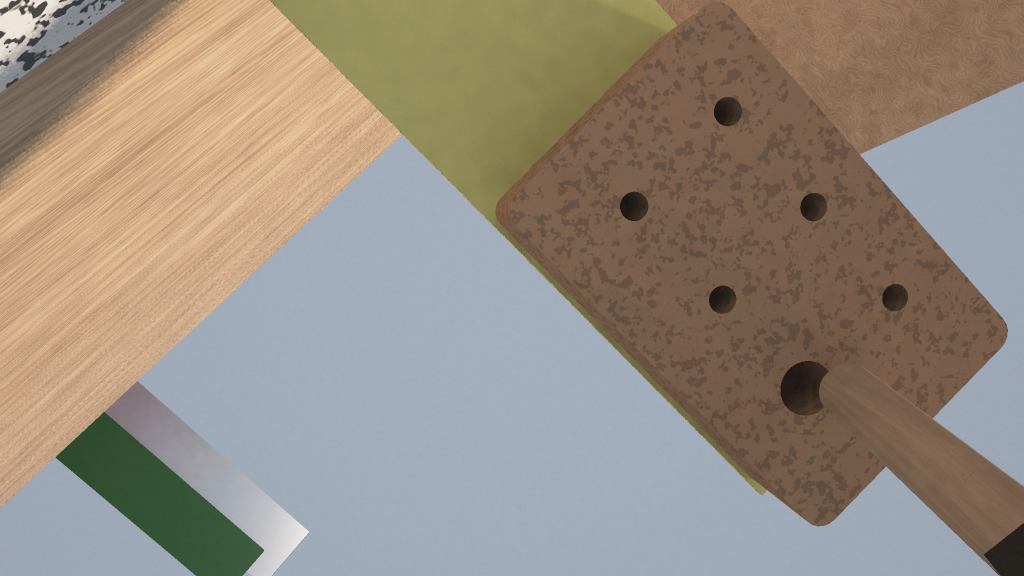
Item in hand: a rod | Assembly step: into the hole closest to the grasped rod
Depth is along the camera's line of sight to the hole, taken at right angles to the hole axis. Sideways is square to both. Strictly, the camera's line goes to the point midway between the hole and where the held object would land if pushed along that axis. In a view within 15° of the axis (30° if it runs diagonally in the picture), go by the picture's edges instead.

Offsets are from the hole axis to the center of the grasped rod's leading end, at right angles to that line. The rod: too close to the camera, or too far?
Too far

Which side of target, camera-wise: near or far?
Far.

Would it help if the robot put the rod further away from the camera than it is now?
No

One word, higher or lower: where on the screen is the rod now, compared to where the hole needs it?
higher

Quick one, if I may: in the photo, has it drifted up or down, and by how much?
Up, 4.1 mm

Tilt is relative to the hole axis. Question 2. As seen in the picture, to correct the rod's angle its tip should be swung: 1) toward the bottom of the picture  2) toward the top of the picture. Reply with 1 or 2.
1

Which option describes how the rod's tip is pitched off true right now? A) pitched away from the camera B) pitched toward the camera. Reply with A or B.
A

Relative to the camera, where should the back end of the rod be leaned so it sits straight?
Away from the camera

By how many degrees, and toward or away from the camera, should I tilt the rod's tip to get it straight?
3.5 degrees, toward the camera.
